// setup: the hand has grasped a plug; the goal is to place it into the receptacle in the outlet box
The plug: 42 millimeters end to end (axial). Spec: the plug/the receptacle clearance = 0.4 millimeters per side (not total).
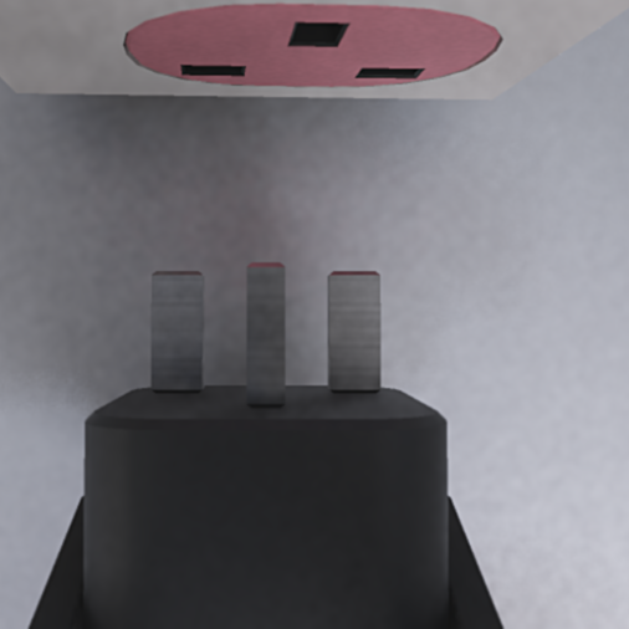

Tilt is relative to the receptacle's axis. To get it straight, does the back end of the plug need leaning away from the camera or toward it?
Away from the camera
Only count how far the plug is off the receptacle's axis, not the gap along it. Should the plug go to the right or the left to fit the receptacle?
It should go to the right.
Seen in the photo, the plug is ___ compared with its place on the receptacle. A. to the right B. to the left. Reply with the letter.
B
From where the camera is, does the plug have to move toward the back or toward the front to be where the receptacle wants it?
front
